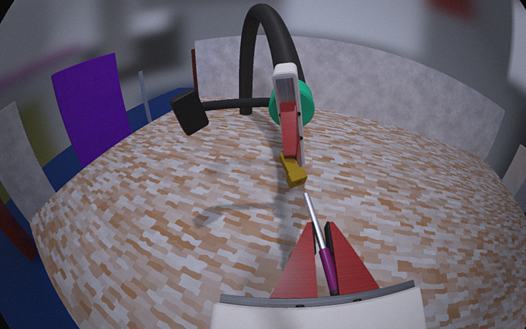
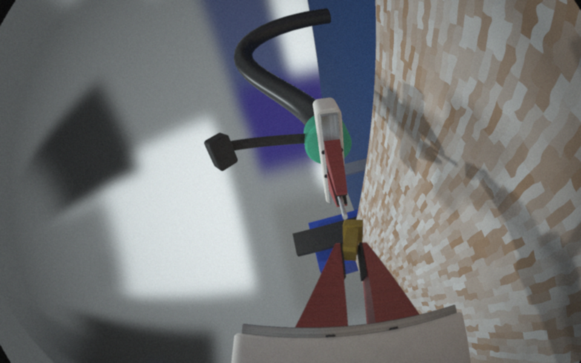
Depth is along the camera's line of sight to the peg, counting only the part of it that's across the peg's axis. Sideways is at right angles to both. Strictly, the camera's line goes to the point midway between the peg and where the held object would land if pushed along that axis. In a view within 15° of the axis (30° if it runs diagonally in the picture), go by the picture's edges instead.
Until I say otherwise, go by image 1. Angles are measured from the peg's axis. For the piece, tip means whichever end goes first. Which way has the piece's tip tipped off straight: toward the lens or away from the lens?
Away from the lens, by 18°.
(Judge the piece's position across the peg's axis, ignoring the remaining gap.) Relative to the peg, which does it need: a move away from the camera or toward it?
toward
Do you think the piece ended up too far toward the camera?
No
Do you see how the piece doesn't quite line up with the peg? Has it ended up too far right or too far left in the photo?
It's ended up too far left.
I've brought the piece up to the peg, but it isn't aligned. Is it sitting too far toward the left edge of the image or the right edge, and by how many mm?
The left edge, 2.7 mm
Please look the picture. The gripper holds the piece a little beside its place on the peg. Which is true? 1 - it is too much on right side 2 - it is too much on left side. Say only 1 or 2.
2
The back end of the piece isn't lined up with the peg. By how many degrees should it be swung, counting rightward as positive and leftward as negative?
+7°
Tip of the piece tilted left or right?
Right
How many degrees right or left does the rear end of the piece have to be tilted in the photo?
7° right.
